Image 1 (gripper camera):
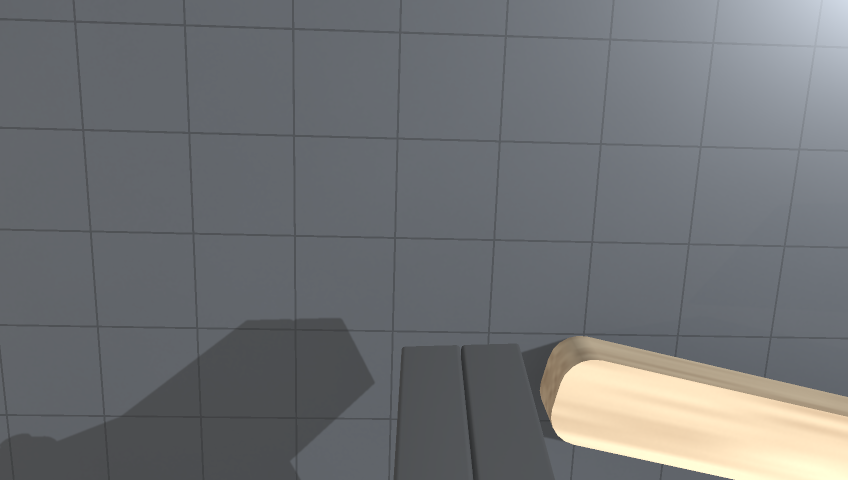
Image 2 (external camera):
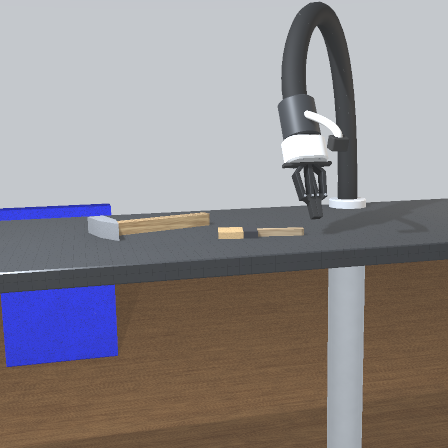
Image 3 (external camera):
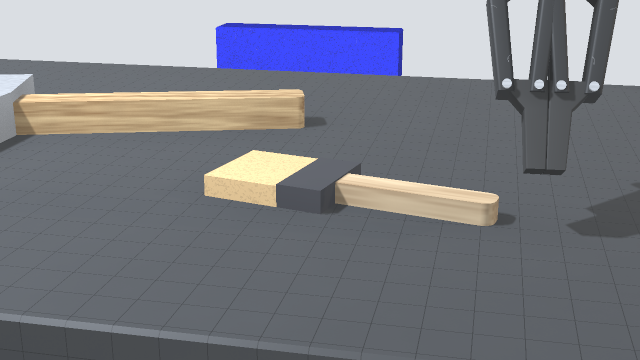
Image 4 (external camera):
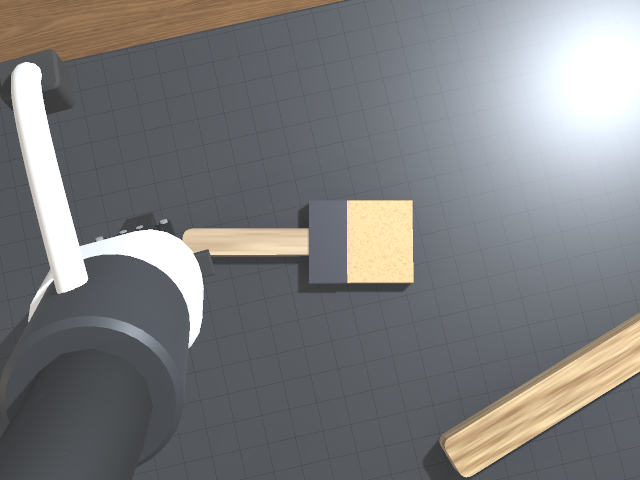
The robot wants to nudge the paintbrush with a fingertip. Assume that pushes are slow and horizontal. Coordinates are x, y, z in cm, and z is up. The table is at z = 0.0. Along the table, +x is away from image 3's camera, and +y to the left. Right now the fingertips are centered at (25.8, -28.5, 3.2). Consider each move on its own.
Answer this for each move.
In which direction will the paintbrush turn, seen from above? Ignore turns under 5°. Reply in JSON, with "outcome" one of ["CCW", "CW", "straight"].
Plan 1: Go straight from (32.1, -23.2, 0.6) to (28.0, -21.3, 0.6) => {"outcome": "CW"}
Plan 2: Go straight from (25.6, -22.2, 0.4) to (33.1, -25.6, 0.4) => {"outcome": "CCW"}
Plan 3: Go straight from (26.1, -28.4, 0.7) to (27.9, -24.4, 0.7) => {"outcome": "straight"}
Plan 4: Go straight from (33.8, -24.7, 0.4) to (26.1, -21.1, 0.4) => {"outcome": "CW"}
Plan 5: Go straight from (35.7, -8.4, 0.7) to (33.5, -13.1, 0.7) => {"outcome": "straight"}
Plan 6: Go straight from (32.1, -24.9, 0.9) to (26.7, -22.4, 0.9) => {"outcome": "CW"}
